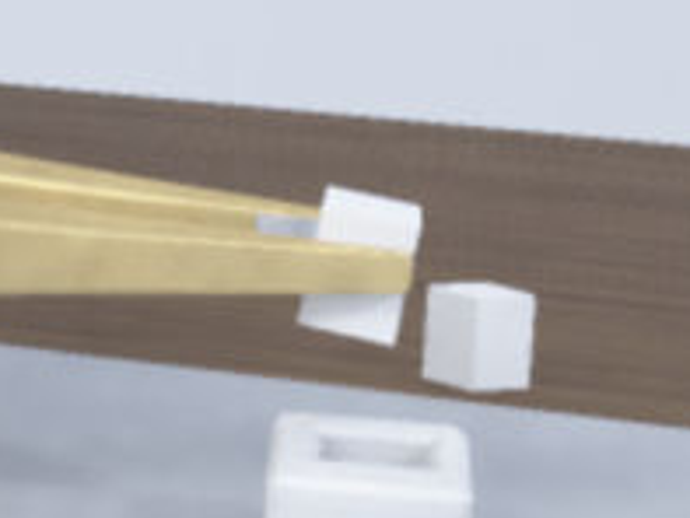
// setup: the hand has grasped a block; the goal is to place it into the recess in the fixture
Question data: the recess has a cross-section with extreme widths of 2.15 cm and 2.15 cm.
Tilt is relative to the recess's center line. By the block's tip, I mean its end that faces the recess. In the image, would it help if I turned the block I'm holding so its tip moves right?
Yes
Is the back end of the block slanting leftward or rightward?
It slants rightward.
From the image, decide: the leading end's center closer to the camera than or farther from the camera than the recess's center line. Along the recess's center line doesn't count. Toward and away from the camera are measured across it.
Farther
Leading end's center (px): (347, 322)
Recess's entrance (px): (375, 446)
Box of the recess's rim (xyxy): [319, 426, 431, 467]
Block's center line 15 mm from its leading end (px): (362, 251)
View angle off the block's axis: 75°
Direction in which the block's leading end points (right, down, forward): [-0.17, 0.96, 0.20]
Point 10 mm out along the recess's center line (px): (378, 398)
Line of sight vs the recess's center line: 73°
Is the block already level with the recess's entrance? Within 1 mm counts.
No
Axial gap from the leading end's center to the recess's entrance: 21 mm
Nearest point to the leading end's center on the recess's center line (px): (382, 342)
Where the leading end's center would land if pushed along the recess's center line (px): (340, 423)
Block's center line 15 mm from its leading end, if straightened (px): (352, 249)
